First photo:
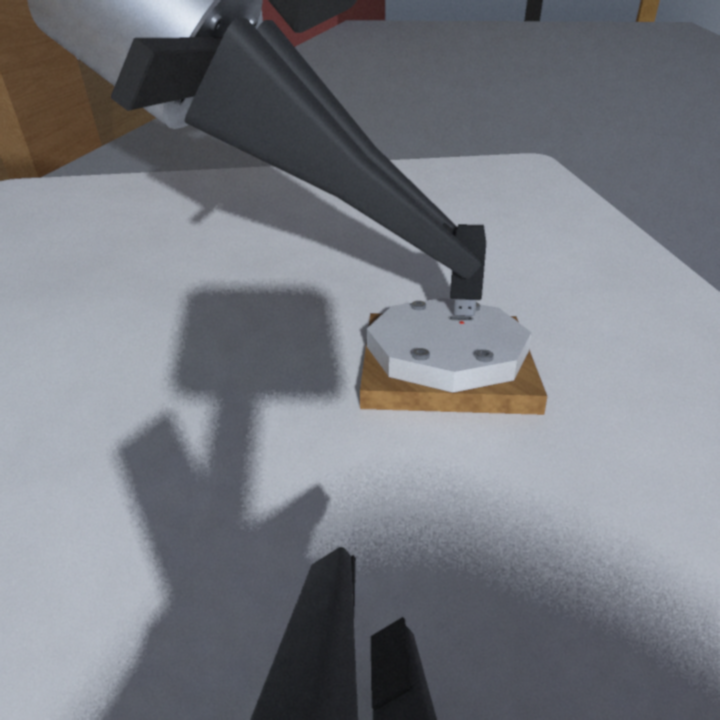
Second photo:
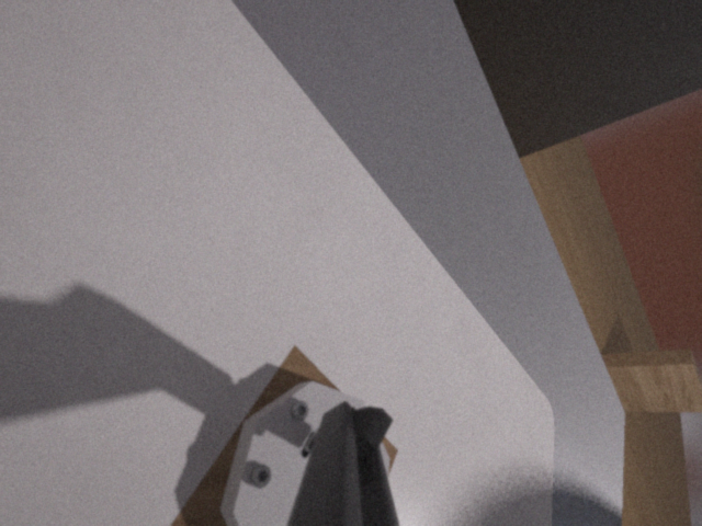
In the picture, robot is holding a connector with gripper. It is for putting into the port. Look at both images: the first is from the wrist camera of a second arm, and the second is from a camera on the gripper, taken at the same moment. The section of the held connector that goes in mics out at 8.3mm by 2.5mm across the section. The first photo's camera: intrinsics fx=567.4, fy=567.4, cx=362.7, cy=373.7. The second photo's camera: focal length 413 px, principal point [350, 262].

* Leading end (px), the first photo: [464, 314]
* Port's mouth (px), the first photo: [460, 318]
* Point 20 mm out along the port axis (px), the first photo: [465, 270]
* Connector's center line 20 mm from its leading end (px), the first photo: [468, 264]
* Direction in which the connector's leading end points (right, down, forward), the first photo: [0.00, 0.92, 0.39]
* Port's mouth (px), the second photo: [309, 444]
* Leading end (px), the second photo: [312, 439]
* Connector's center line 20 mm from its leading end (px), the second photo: [347, 433]
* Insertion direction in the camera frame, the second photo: [-0.66, 0.30, 0.69]
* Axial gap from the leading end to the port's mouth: 1.2 mm
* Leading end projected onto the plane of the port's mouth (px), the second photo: [310, 439]
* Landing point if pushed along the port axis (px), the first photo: [464, 317]

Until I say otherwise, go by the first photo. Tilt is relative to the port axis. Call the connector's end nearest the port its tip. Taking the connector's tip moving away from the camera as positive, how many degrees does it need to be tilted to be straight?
8°

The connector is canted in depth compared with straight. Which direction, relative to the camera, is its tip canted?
Toward the camera

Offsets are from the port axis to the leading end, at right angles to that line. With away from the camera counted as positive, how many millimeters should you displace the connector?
-0.7 mm

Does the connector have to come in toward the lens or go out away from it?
in

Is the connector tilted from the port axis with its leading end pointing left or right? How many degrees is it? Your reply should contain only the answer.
1° right

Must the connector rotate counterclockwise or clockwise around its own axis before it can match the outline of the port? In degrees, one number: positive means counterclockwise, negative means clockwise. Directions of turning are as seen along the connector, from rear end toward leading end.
+6

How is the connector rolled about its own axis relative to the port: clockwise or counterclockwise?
Clockwise
